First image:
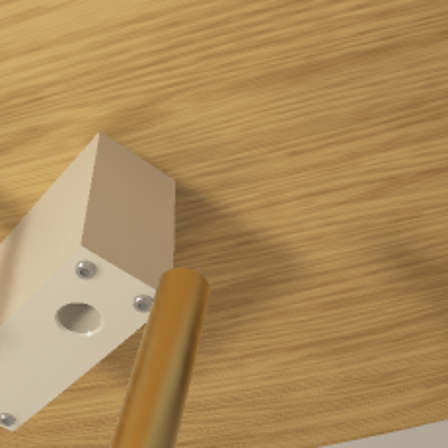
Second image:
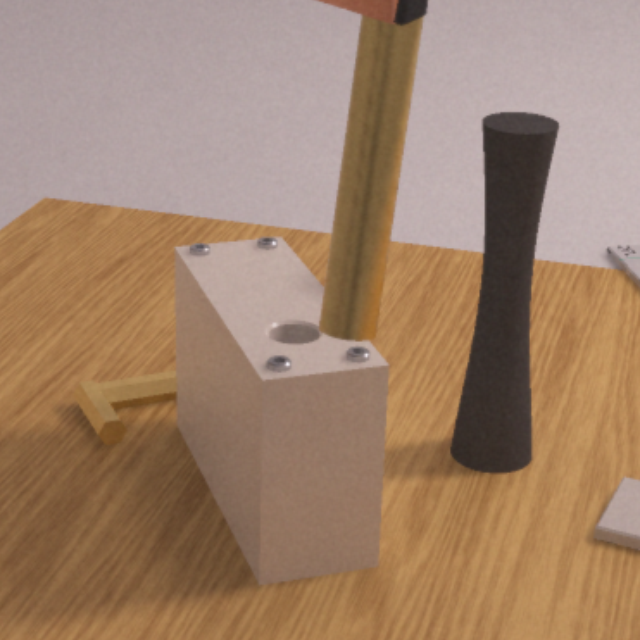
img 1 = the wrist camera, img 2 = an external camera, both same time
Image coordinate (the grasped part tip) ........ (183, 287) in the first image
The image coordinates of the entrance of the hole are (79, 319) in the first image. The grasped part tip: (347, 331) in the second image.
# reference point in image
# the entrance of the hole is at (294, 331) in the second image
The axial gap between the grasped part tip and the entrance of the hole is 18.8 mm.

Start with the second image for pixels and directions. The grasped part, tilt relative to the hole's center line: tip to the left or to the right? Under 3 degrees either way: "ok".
Left
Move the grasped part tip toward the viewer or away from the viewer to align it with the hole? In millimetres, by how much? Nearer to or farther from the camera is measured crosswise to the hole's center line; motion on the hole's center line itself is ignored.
Away, 40.2 mm
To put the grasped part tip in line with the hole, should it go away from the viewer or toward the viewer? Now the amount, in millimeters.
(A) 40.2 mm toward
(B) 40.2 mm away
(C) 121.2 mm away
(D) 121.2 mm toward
B
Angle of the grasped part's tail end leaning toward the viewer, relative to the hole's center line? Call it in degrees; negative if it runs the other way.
-7
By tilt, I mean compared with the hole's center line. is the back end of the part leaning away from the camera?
yes
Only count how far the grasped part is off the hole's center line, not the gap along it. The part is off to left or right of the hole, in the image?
Right
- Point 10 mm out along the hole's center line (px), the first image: (75, 347)
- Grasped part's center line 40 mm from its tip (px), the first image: (147, 429)
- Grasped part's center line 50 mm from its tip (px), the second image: (382, 87)
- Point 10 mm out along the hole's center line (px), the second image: (294, 292)
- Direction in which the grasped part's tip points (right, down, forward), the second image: [-0.12, 0.94, 0.32]
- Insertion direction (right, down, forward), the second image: [-0.02, 0.90, 0.43]
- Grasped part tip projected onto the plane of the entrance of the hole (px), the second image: (344, 413)
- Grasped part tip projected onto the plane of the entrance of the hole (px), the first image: (184, 234)
